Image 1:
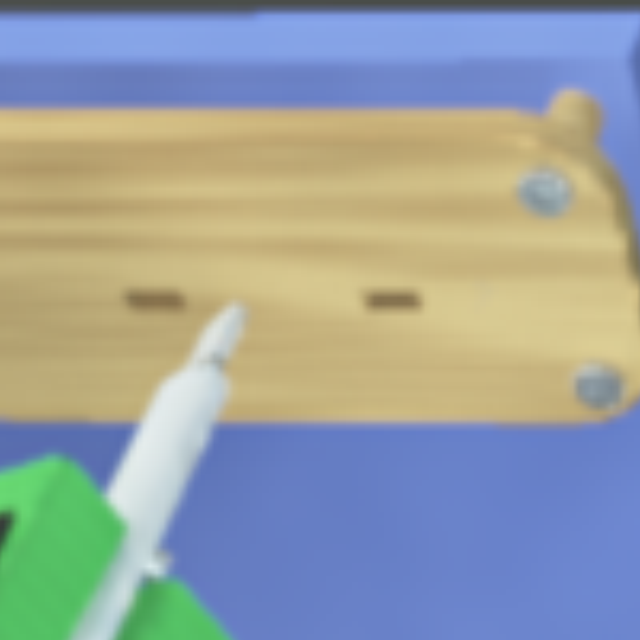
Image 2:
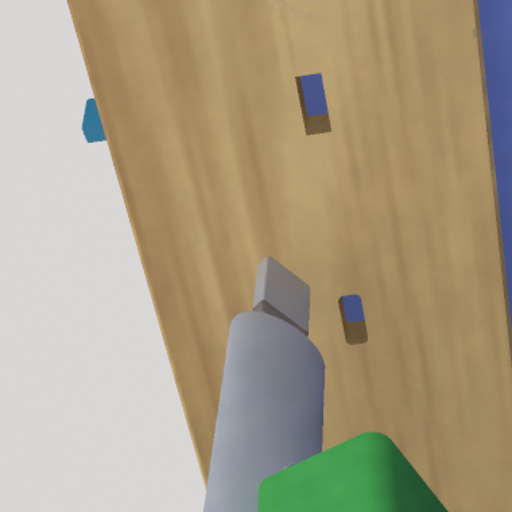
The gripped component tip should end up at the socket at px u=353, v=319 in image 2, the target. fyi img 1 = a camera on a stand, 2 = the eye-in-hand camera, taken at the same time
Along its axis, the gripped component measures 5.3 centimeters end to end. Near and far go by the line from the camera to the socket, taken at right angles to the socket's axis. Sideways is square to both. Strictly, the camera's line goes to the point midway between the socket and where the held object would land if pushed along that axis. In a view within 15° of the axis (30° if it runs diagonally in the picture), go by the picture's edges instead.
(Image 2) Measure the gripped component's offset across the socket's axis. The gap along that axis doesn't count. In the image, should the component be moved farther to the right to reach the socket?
Yes
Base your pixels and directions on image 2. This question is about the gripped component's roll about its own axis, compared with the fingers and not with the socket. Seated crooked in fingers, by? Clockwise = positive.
-17°
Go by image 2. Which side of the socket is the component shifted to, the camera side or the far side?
The camera side, 9 mm.
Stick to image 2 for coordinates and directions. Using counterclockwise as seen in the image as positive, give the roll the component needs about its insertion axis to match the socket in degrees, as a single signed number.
-39
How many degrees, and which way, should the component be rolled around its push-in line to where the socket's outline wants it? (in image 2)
39° clockwise.
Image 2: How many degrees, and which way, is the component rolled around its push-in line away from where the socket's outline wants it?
39° counterclockwise.
